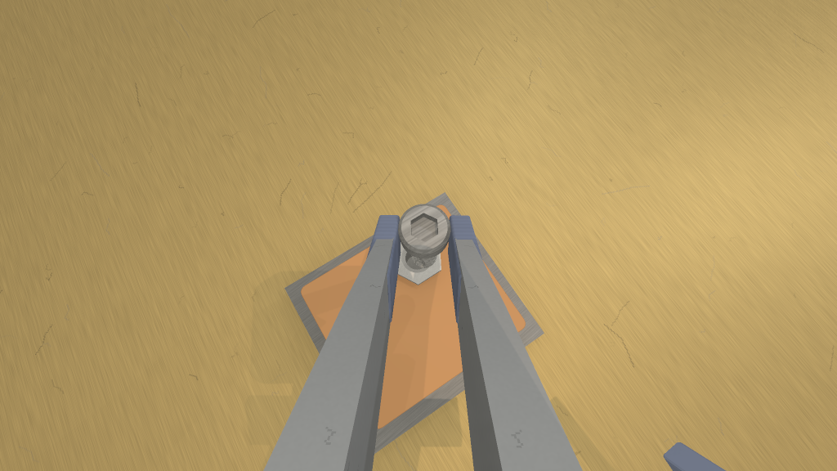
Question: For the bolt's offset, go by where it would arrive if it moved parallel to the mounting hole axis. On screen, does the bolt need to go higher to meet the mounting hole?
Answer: Yes

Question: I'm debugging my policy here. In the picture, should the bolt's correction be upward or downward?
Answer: Upward

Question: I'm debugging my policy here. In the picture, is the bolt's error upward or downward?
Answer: Downward

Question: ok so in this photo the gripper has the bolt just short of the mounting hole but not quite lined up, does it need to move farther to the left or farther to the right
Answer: farther to the left
